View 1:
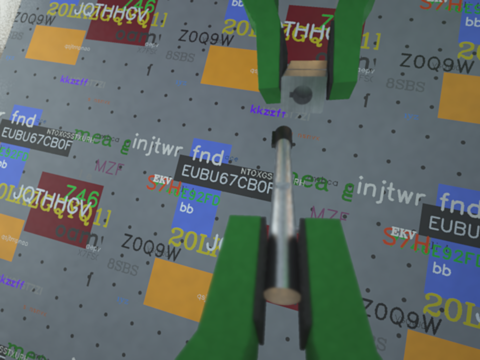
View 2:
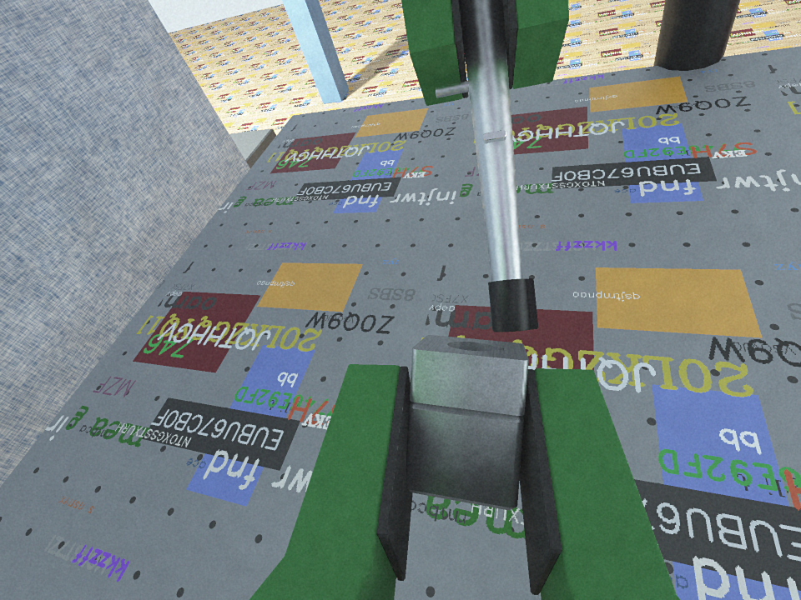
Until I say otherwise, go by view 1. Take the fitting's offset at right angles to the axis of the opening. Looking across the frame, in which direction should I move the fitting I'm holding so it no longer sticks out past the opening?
To the right.

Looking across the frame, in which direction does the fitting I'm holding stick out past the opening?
To the left.

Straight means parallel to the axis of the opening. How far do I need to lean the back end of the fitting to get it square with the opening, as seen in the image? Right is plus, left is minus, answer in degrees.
-10°

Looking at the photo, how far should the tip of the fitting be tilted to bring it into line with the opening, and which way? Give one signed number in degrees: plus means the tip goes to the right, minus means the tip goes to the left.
10°

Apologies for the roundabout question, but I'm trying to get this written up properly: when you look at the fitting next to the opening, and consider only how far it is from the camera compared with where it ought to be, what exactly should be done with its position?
Move it closer to the camera

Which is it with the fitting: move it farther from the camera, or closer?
Move it closer to the camera, 19 mm.

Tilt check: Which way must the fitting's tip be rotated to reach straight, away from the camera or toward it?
The tip must be rotated 3° away from the camera.

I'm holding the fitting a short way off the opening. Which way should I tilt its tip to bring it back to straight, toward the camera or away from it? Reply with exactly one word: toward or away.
away

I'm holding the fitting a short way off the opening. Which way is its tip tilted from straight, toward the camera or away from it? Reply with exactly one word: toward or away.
toward
